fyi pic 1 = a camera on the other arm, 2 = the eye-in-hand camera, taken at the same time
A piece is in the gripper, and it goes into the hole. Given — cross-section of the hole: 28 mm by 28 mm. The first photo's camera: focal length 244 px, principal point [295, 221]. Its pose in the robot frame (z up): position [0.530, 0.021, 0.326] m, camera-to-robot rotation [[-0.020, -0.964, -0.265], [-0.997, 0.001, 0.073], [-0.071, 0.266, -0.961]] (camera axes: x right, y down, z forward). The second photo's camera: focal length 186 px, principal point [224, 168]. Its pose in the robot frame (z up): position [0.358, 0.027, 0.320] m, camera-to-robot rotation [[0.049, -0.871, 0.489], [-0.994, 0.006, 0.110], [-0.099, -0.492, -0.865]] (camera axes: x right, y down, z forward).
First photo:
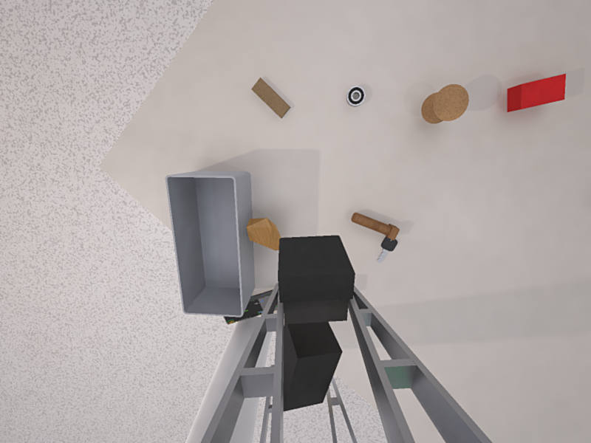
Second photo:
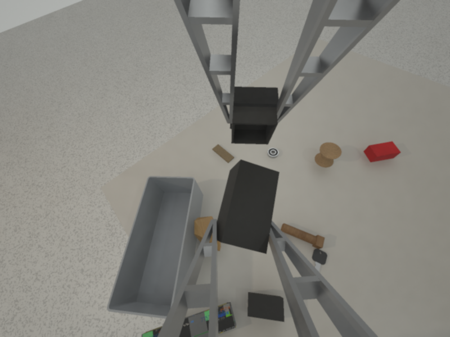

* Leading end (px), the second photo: [252, 171]

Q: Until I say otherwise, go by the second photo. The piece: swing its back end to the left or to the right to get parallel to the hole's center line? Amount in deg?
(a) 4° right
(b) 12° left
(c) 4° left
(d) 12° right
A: d
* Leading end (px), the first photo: [312, 334]

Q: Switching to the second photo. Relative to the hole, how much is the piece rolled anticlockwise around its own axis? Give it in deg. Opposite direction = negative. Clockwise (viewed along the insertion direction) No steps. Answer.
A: -14

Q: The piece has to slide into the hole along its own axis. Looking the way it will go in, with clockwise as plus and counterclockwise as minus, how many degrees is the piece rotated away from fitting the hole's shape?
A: +14°
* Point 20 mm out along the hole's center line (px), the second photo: [252, 158]
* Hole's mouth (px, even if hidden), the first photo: [312, 299]

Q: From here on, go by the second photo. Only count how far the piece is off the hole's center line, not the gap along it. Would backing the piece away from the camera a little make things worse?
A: Yes

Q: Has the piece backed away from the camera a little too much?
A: Yes
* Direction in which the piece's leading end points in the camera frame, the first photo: [0.18, -0.89, -0.42]
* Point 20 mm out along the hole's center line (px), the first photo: [312, 325]
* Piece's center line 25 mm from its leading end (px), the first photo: [304, 360]
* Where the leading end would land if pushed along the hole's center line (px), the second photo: [251, 135]
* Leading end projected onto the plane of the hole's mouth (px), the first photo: [312, 297]
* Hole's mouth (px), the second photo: [252, 134]

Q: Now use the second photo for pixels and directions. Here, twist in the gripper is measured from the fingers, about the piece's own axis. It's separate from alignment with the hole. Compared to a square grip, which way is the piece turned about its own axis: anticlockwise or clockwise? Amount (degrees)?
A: 14° clockwise
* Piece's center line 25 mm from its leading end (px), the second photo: [245, 204]
